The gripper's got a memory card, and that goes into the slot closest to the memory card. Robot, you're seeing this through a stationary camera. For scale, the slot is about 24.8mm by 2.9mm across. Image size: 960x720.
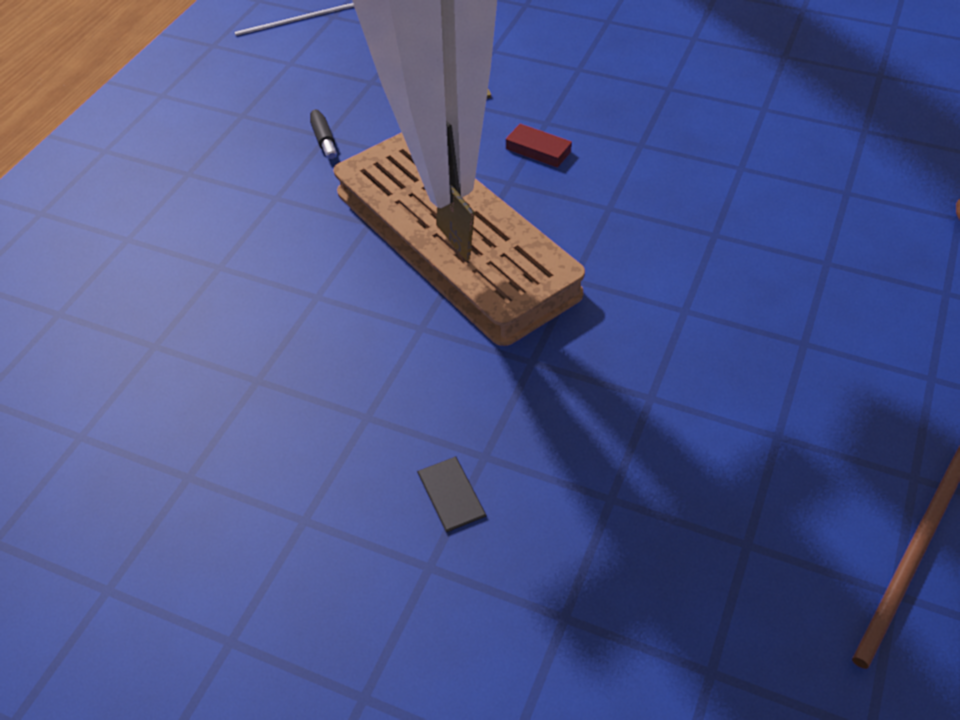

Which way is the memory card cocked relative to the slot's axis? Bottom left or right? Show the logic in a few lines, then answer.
Bottom at [452, 242]
30 mm back along its center line: [456, 197]
If it were straight, that would be at [449, 190]
The difference has a component of 6.3 px right
At about 2.38 px/mm, that's 6.3 / 2.38 = 2.6 mm
Its tail end leans asin(2.6 / 30) = 5° that way, so its bottom points left
Answer: left
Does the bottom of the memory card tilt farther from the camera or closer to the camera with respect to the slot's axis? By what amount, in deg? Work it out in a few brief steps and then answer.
If it were straight, the memory card would be seen about 47° from end-on
It's seen about 39° from end-on
Its tail end leans 47 - 39 = 8° closer to the camera, so its bottom points farther from the camera
Answer: farther, 8°
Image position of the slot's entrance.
[450, 248]
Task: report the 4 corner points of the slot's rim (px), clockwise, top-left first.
[431, 235], [436, 232], [470, 262], [464, 265]
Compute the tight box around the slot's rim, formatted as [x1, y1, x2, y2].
[431, 232, 470, 265]
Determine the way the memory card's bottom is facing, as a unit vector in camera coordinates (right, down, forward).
[-0.07, 0.53, 0.84]
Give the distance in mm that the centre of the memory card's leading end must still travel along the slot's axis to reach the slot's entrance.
3.0 mm
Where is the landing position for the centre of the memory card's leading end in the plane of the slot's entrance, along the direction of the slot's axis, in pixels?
[453, 247]
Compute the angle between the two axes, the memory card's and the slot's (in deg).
9°
